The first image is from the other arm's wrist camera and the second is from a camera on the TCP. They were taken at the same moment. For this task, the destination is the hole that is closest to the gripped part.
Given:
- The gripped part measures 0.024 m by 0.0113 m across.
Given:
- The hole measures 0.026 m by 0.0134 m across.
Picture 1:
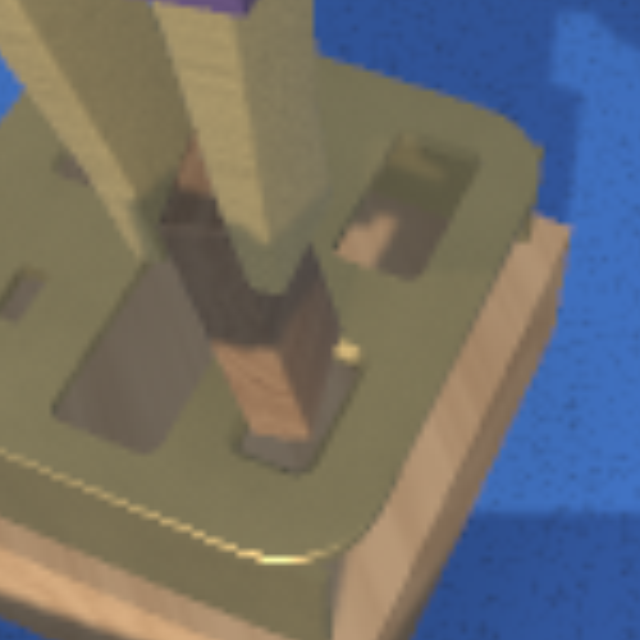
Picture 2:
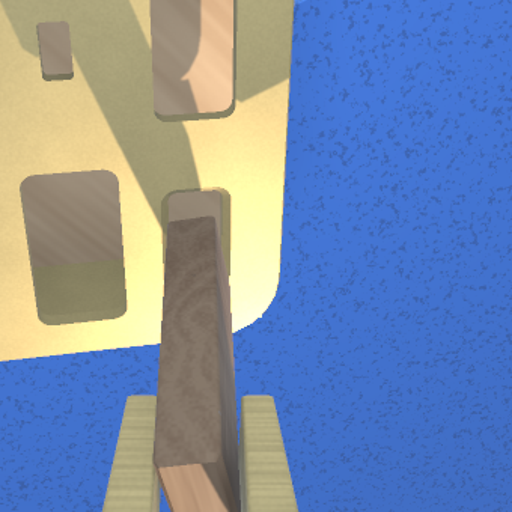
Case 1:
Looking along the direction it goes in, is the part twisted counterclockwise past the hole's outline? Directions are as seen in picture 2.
Yes.
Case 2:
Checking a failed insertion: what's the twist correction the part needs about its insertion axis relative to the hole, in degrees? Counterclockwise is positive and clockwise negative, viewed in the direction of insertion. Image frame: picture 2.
-10°
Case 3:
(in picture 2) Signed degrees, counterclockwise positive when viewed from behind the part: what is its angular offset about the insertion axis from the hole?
+10
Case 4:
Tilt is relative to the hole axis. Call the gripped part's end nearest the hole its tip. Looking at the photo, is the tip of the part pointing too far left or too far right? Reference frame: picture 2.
It's pointing too far right.
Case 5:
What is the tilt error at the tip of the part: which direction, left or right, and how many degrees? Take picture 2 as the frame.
Right, 10°
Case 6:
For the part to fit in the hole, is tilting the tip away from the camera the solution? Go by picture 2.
Yes
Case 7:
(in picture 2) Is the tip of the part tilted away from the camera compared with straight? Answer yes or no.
no
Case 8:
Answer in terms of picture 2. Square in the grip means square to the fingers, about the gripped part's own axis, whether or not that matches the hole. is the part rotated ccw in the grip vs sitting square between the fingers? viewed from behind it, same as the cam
yes
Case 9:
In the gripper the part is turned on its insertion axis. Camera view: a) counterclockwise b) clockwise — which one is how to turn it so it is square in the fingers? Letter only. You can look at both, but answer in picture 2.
b
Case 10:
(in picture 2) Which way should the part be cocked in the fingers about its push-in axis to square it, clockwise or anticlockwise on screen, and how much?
clockwise, 10°
